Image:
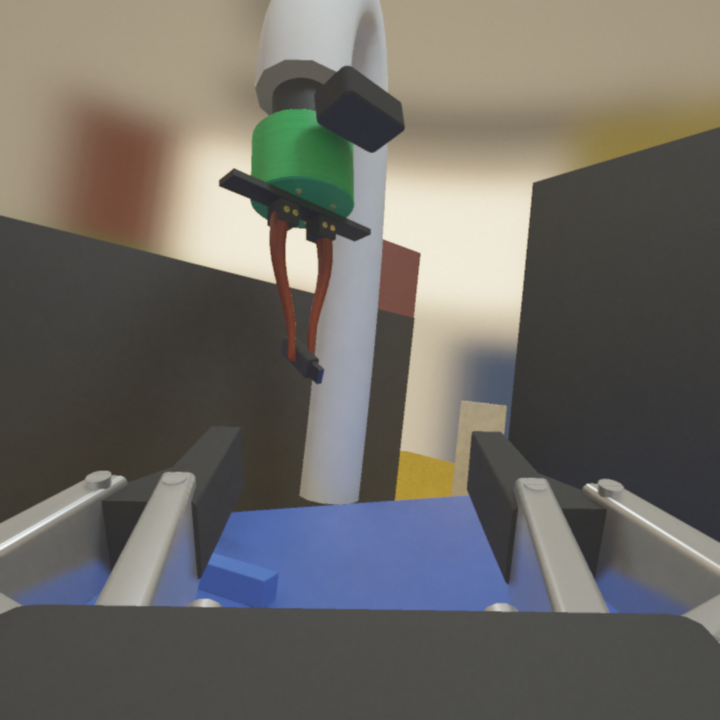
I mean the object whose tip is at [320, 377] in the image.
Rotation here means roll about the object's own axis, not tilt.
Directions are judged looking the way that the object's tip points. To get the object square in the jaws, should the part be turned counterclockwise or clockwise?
counterclockwise
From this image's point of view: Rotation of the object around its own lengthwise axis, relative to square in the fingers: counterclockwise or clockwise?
counterclockwise
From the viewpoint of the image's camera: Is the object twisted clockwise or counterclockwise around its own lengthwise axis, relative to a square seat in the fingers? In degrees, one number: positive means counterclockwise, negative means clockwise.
+15
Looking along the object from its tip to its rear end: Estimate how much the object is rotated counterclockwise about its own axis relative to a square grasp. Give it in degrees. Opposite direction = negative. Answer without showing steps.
+15
